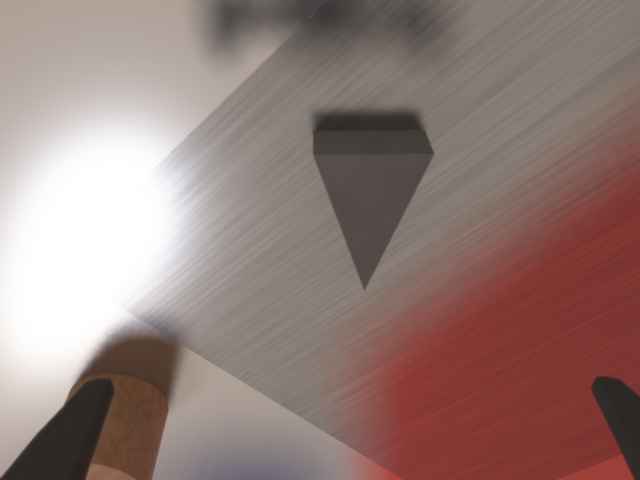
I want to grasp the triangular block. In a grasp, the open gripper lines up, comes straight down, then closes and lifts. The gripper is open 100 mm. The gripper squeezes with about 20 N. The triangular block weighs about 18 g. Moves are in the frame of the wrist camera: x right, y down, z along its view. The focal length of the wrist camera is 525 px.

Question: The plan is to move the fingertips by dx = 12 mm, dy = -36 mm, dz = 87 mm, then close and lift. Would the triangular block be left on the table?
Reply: No.

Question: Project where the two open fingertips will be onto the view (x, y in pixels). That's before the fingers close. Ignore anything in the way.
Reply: [238, 224] and [505, 224]

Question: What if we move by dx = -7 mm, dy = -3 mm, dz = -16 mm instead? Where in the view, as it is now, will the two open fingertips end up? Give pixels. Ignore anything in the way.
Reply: [35, 394] and [601, 391]

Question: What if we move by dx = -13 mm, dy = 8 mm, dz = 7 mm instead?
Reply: [64, 411] and [518, 409]
